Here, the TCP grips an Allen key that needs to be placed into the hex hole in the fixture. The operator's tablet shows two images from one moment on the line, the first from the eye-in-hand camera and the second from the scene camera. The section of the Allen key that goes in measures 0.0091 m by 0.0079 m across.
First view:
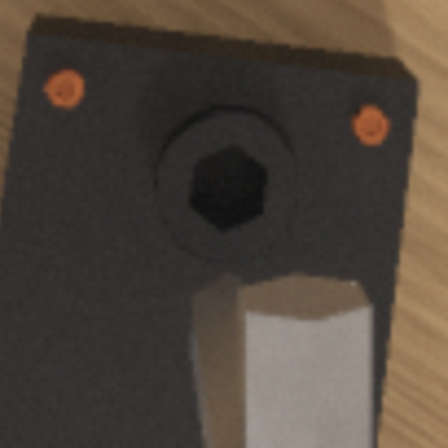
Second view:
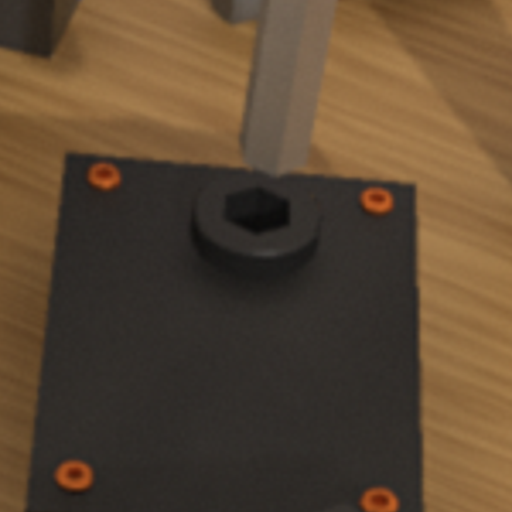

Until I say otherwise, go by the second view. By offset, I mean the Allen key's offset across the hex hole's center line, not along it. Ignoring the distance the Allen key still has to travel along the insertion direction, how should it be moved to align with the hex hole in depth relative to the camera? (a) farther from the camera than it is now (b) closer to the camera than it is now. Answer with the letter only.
a
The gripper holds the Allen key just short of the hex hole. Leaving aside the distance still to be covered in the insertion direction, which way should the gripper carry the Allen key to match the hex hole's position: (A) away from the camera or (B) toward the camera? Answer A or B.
A
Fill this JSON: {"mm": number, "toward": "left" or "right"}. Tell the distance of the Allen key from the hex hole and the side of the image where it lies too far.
{"mm": 0.9, "toward": "right"}
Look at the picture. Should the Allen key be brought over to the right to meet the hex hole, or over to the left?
left
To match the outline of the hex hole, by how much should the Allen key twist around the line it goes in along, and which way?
Clockwise, 8°.
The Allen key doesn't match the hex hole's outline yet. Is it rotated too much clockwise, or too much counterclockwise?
It's rotated too much counterclockwise.
